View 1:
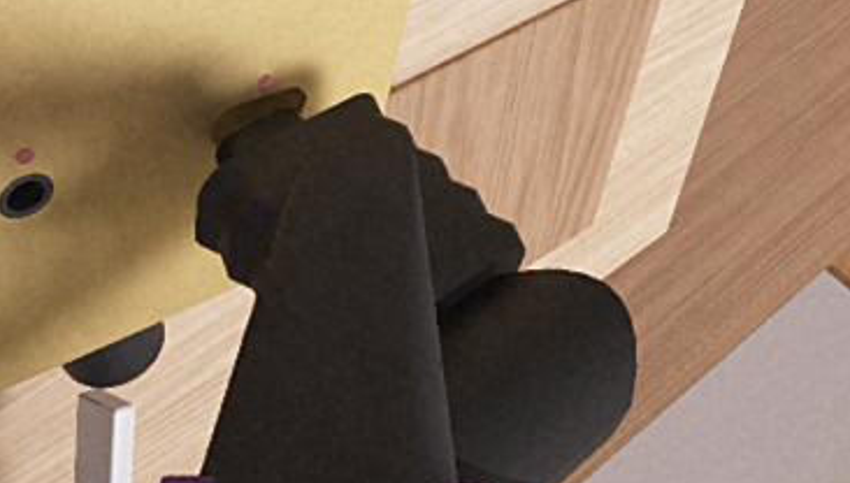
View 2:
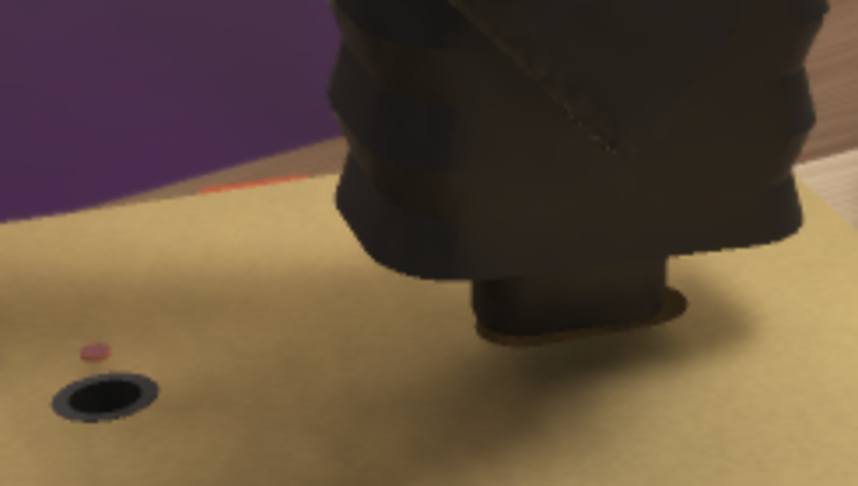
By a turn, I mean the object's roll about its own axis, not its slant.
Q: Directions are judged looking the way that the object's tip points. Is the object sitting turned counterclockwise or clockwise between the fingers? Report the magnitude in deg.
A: clockwise, 4 deg
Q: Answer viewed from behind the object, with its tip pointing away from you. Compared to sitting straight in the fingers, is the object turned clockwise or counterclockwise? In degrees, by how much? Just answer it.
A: clockwise, 4 deg
